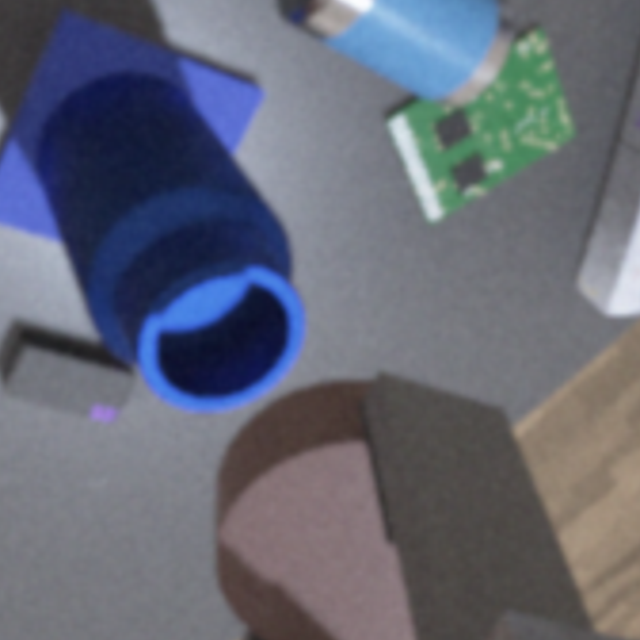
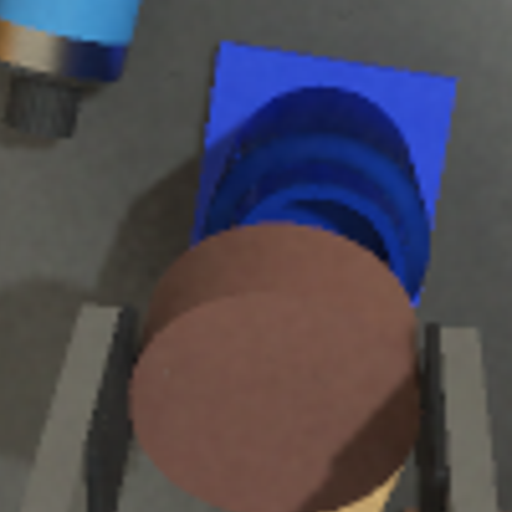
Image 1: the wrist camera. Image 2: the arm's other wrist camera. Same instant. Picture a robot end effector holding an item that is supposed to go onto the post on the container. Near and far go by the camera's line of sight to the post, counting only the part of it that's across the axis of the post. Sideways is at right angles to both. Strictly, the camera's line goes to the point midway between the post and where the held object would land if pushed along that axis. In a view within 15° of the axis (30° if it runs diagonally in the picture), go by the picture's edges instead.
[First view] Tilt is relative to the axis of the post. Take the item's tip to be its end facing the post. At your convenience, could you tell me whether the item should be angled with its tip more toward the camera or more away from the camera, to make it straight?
Toward
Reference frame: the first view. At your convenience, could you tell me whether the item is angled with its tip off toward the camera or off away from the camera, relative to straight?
Away
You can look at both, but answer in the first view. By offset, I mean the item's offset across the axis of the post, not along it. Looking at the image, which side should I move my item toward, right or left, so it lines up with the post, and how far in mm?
Left, 4.6 mm
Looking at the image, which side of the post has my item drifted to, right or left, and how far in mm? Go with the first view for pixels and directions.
Right, 4.6 mm
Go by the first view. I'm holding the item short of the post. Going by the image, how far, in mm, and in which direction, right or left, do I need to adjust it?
4.6 mm, left
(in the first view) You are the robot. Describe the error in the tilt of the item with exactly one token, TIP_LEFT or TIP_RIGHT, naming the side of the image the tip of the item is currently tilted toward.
TIP_RIGHT
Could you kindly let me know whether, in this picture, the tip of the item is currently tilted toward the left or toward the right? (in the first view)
The tip is tilted toward the right.
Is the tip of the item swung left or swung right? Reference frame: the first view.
It's swung right.
